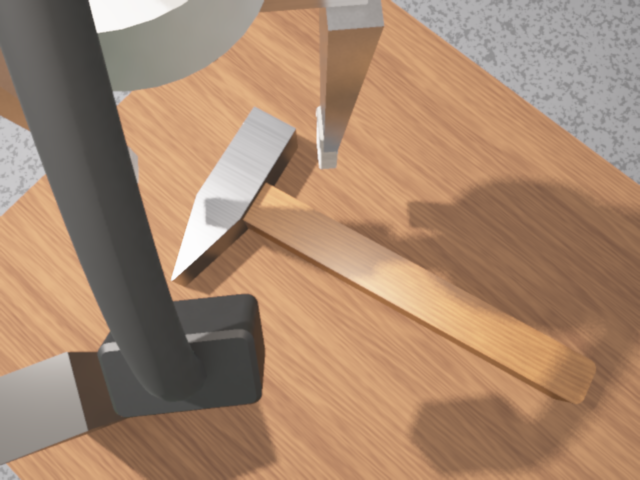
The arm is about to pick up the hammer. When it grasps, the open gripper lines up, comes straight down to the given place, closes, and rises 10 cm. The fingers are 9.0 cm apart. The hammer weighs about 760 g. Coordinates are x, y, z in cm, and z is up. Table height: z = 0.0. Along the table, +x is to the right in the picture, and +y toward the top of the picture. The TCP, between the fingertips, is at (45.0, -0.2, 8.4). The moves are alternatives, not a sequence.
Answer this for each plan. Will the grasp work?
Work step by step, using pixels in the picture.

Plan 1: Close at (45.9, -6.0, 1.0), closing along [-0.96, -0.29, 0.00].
Open fingertips: (191, 315) and (332, 274)
Their height above the table: 1.0 cm
Way in: a finger hits the hammer at (330, 259).
Answer: No.

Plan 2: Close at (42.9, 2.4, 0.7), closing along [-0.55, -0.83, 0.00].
Open fingertips: (179, 223) and (258, 116)
Their height above the table: 0.7 cm
Way in: clear.
The fingers overlap it by 2.4 cm from their tips.
They only catch its edge, so the first finger pushes it aside.
Answer: No.
